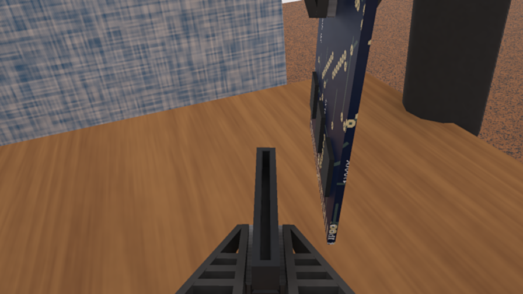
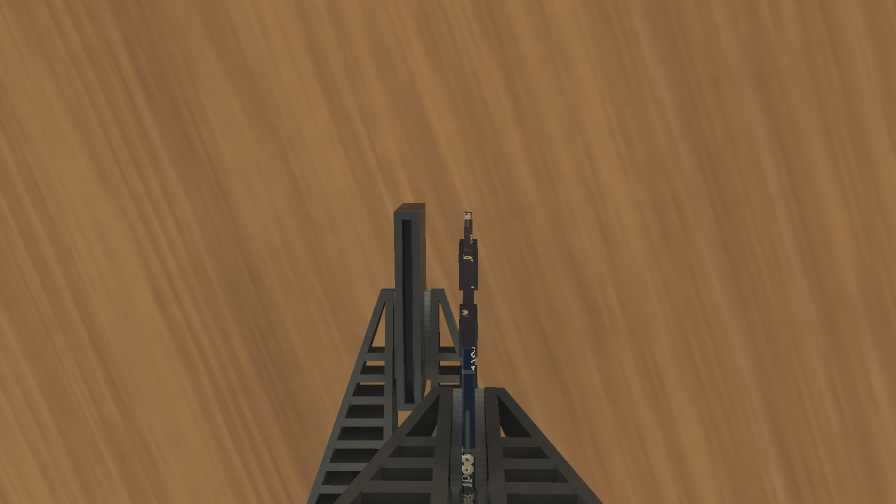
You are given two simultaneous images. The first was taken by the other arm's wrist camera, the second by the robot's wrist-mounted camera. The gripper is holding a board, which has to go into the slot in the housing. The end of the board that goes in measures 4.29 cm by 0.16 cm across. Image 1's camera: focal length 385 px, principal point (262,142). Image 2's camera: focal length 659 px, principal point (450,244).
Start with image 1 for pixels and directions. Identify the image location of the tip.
(320,175)
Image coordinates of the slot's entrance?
(265,194)
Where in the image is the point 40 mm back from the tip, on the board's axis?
(338,23)
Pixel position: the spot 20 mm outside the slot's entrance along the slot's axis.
(266,124)
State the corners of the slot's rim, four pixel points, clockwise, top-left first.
(262,150), (269,150), (270,259), (260,259)
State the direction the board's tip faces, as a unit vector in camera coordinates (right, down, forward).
[0.01, 0.78, 0.62]
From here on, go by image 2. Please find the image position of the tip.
(468,303)
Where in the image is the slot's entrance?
(407,313)
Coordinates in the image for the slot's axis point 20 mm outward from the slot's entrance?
(399,339)
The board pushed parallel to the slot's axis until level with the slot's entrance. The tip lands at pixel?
(468,300)
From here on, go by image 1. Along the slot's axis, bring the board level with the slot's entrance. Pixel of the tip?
(319,187)
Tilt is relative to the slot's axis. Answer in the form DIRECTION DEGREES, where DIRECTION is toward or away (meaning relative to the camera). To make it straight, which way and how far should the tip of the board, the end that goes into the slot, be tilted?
toward 9
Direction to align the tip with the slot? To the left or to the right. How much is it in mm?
left, 13.6 mm
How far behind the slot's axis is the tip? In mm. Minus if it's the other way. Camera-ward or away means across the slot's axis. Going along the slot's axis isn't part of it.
4.4
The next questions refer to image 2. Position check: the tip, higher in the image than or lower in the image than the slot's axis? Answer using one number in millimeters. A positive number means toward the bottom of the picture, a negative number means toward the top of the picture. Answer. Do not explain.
-3.3
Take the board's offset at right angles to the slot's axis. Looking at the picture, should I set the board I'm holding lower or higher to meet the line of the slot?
lower
